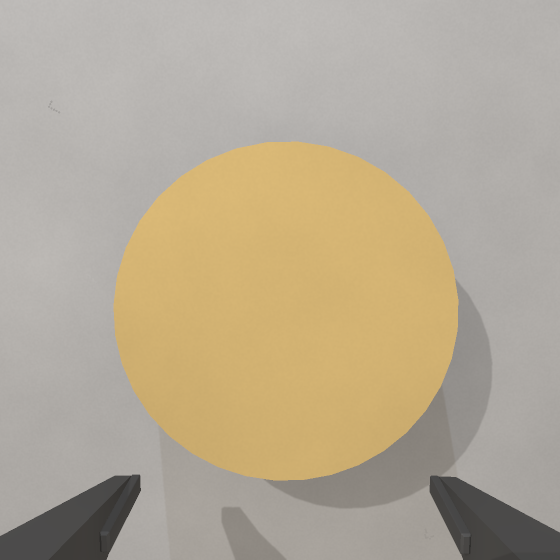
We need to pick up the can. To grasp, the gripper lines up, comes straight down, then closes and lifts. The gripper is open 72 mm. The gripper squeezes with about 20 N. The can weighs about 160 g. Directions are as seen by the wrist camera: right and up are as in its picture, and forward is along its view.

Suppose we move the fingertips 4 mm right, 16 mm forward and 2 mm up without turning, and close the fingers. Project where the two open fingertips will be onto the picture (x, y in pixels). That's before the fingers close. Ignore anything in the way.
[170, 455] and [429, 456]

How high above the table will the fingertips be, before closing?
22 mm

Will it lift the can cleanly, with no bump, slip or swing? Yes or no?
No

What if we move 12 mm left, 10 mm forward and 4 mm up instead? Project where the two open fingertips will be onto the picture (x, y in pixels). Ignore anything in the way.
[105, 453] and [374, 454]

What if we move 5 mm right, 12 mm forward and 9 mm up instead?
[172, 431] and [437, 432]
